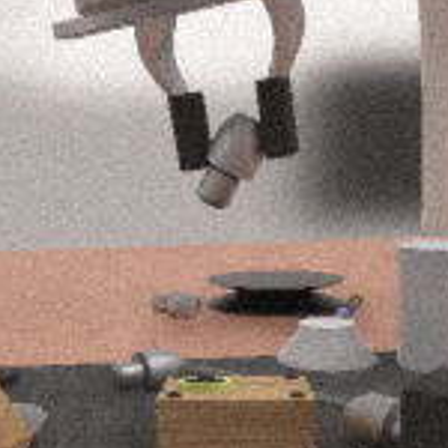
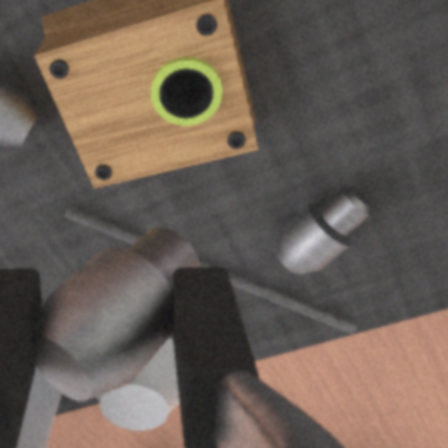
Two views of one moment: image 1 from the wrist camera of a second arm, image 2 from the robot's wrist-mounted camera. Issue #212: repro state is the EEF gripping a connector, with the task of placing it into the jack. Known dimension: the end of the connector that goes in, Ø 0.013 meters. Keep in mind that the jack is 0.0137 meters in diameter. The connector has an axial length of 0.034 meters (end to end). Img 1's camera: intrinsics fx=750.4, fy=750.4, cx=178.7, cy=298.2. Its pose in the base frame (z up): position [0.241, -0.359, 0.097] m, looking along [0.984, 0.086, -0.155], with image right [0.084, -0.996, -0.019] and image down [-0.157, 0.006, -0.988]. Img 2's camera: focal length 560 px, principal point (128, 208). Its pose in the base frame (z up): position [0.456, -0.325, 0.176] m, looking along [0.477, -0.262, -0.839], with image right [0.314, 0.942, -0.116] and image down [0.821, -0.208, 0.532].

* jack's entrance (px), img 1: (205, 380)
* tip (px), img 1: (209, 203)
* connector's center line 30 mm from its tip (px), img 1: (248, 128)
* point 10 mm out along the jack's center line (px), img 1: (204, 353)
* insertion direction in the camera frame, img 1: [0.01, 1.00, 0.07]
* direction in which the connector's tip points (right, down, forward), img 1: [-0.46, 0.85, 0.26]
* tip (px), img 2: (175, 250)
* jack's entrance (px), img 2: (186, 94)
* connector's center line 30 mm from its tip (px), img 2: (76, 352)
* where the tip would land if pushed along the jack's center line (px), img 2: (180, 100)
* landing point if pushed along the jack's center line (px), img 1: (210, 379)
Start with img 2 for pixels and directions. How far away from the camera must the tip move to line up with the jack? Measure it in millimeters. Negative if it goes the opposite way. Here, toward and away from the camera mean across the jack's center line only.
-2
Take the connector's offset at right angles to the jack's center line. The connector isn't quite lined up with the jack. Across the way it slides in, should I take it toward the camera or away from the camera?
toward
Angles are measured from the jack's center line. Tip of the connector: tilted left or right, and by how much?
Right by 31°
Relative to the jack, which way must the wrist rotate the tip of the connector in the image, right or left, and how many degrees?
Left, 31 degrees
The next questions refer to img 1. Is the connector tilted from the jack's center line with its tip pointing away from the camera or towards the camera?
away
